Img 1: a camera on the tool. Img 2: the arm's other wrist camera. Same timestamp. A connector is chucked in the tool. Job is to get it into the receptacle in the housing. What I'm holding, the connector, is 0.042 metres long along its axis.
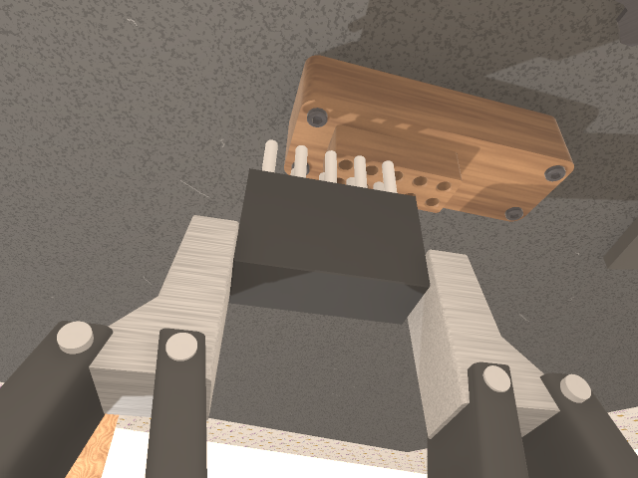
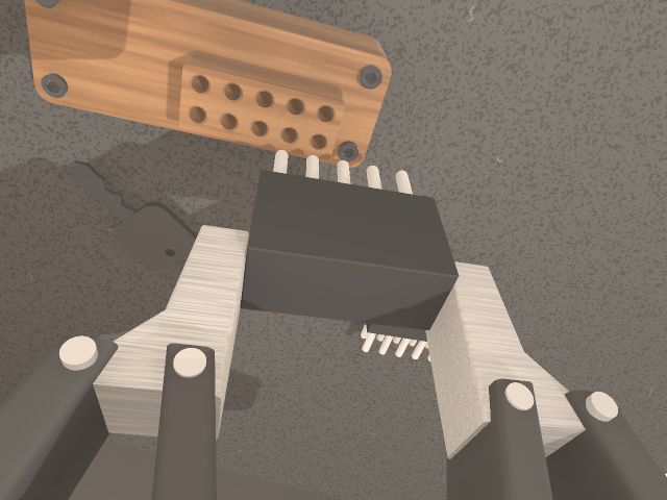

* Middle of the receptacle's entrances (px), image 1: [391, 185]
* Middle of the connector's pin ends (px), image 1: [327, 166]
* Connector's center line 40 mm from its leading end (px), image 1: [326, 287]
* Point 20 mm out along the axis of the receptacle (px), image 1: [394, 237]
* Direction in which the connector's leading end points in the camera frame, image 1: [0.02, -0.77, 0.63]
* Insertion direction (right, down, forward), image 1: [0.04, -0.82, 0.57]
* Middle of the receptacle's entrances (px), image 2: [261, 115]
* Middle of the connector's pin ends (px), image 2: [339, 178]
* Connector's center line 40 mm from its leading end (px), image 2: [346, 286]
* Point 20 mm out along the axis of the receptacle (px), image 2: [254, 148]
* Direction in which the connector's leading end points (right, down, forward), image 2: [-0.03, -0.66, 0.75]
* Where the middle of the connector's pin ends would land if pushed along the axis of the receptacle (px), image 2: [338, 166]
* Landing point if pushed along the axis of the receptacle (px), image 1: [328, 148]

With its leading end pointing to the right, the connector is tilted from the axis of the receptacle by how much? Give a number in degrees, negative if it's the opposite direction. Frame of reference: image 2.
1

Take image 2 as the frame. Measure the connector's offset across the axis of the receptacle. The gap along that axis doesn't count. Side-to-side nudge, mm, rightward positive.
-20.8 mm

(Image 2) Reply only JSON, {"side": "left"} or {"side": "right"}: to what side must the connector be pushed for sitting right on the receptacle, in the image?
{"side": "left"}

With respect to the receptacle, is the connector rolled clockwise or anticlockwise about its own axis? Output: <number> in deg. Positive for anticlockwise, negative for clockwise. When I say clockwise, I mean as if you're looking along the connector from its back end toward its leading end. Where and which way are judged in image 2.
3

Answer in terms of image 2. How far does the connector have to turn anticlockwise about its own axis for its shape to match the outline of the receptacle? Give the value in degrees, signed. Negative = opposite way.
-3

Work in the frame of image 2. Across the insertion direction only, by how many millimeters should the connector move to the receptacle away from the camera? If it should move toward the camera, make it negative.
-13.6 mm

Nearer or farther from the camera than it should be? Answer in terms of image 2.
farther

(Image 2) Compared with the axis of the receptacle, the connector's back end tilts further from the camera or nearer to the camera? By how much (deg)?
Further, 4 degrees
